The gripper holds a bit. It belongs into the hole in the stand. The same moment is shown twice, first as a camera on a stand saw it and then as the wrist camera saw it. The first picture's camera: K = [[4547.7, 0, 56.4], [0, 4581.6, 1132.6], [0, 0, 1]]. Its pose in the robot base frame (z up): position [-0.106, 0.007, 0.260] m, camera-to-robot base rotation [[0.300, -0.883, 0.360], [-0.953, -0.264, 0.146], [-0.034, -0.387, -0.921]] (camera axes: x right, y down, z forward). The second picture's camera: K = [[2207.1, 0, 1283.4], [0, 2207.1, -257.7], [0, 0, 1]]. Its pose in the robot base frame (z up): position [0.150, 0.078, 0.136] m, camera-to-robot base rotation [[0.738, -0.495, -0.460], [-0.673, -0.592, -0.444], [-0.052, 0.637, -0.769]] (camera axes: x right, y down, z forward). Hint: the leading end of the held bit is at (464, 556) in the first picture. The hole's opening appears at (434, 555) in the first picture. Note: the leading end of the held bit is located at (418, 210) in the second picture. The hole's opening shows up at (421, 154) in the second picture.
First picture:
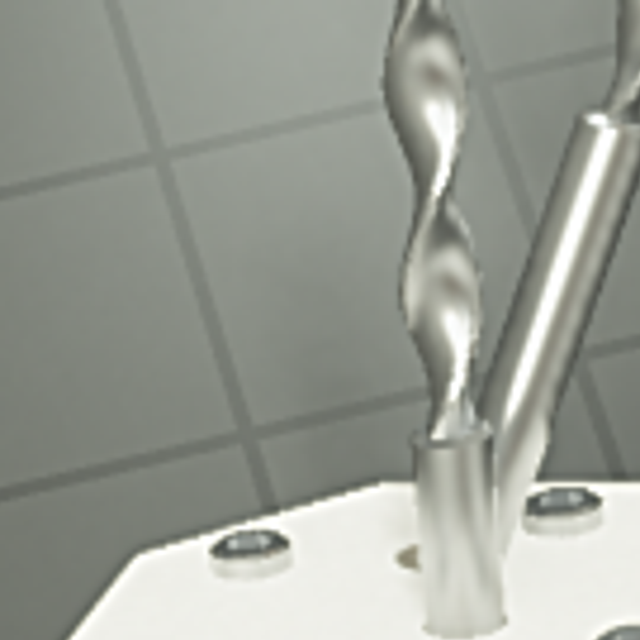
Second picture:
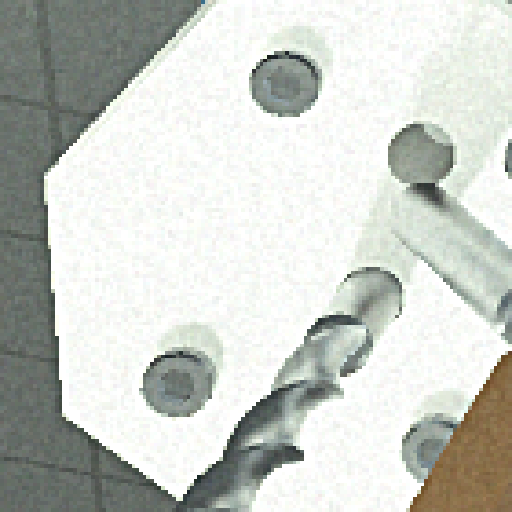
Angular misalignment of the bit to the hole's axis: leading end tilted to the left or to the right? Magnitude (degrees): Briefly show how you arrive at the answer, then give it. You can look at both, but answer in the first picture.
Leading end at (464, 556)
20 mm back along its center line: (589, 202)
If it were straight, that would be at (437, 197)
The difference has a component of 151.8 px to the right
At about 18.98 px/mm, that's 151.8 / 18.98 = 8.0 mm
Its rear end leans asin(8.0 / 20) = 24° that way, so its leading end points to the left
So: Left, 24°
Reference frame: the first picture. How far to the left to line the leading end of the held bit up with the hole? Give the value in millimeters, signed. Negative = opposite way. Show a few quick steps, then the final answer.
Leading end at (464, 556), hole at (434, 555)
Gap along the axis ≈ 1.1 mm
Pushed straight in, it lands at (466, 574)
Its miss has a component of 29.9 px to the right
Scale that way ≈ 18.19 px/mm
Offset = 29.9 / 18.19 = 1.6 mm
So: 1.6
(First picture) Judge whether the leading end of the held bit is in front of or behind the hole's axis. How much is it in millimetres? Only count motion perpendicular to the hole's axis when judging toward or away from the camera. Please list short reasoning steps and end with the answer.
The first picture: leading end at (464, 556), hole at (434, 555)
The second picture: leading end at (418, 210), hole at (421, 154)
Let g be the gap along the axis, d the offset away from the first picture's camera, and s the offset to the right in the first picture
s ≈ 1.6 mm
In the first picture it looks -0.2 mm out along the axis: 0.94 g + 0.35 d = -0.2
In the second picture it looks 3.1 mm out along the axis: 0.27 g - 0.94 d - 0.19 s = 3.1
Solving: g = 1.0 mm, d = -3.3 mm
So: In front, 3.3 mm
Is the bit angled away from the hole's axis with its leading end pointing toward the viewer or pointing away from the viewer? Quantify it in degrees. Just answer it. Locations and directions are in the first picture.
Toward, 9°
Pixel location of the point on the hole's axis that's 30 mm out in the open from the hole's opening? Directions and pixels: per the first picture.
(392, 15)
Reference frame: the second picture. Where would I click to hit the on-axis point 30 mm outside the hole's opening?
(327, 272)
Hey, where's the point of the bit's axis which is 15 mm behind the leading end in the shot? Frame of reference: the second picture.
(484, 271)
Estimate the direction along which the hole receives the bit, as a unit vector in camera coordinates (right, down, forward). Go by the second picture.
[-0.20, -0.04, 0.98]
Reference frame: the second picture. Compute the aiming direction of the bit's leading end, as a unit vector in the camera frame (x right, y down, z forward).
[-0.60, -0.09, 0.80]
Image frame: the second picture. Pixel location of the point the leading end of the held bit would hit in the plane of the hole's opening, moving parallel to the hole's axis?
(421, 207)
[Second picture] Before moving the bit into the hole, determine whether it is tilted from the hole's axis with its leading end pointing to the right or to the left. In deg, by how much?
Left, 25°
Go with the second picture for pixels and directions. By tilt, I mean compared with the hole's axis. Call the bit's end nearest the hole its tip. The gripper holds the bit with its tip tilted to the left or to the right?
The tip is tilted to the left.
